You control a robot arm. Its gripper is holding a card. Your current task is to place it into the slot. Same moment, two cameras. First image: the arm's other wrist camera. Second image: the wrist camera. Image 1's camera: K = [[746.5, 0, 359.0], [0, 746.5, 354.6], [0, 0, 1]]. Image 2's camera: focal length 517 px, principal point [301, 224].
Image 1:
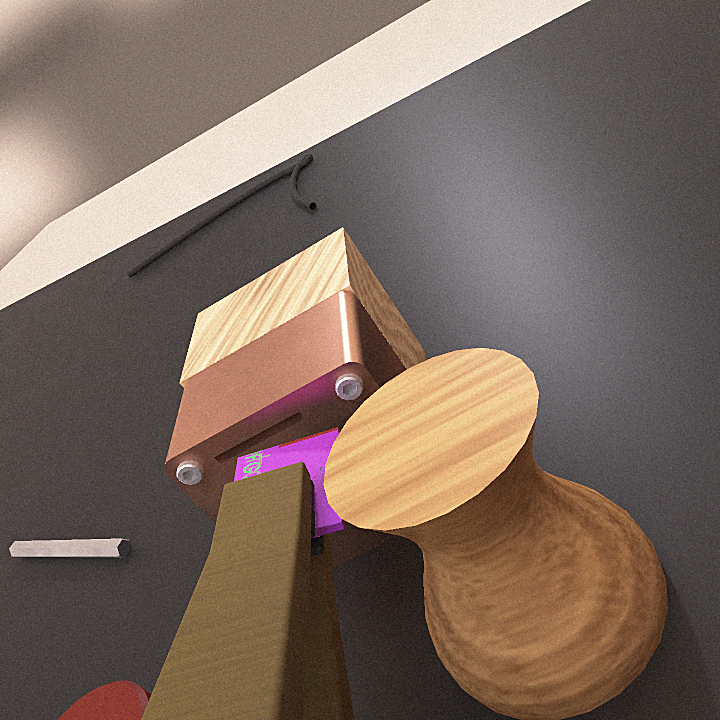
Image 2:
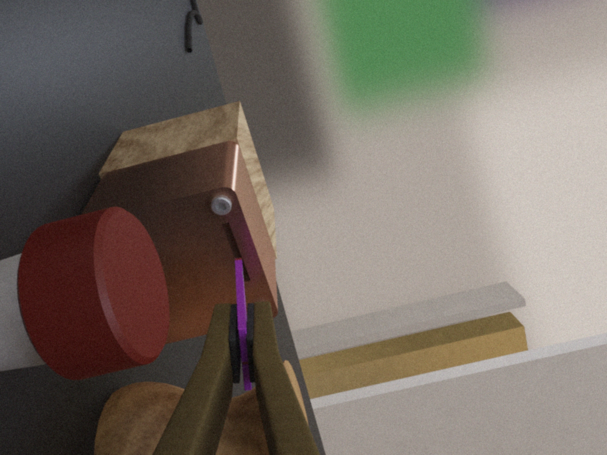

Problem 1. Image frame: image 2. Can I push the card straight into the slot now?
No. Swing the card's back end 3° left, pivoting on its leading end. Turn it 13° counterclockwise, as seen from its back end. Shift the card 2.0 mm left and 8.0 mm closer to the camera. Then slide it straight in.
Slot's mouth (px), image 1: [258, 438]
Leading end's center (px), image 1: [289, 445]
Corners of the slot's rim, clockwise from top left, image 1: [214, 457], [299, 411], [304, 418], [220, 464]
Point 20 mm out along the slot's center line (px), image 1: [253, 495]
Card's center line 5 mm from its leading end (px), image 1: [288, 458]
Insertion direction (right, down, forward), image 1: [-0.06, -0.51, 0.86]
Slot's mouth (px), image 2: [236, 253]
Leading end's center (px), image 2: [241, 287]
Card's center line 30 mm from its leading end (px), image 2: [244, 355]
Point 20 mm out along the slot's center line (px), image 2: [234, 291]
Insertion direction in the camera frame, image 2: [-0.07, -0.53, 0.85]
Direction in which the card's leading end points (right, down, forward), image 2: [-0.13, -0.53, 0.84]
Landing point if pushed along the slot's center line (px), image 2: [241, 273]
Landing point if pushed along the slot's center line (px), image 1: [289, 425]
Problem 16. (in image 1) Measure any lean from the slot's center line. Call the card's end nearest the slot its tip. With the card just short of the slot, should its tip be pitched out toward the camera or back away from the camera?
Out toward the camera
